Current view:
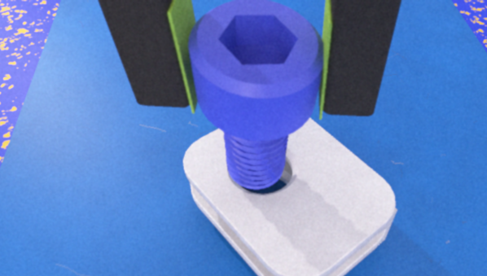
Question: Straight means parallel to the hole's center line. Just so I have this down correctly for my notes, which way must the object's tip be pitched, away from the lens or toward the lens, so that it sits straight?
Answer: Toward
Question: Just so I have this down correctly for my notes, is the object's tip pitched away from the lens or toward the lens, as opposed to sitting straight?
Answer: Away
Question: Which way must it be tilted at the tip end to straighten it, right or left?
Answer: right
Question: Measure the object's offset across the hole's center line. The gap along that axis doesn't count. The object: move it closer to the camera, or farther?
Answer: Farther
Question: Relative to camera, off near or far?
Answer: Near
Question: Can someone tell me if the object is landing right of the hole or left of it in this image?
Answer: It's landing left of it.
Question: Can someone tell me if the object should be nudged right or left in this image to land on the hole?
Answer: It should be nudged right.
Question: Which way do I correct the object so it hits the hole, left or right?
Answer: right
